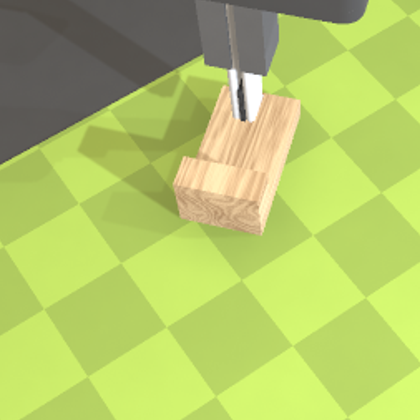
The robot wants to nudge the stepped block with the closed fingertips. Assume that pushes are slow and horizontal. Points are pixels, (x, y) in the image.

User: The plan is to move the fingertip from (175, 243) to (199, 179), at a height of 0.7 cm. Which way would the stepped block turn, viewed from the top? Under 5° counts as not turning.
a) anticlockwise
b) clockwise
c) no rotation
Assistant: b

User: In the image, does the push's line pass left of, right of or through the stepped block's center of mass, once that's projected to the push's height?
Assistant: Left of it

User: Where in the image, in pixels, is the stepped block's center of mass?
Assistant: (236, 165)

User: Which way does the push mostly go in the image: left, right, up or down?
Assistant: up
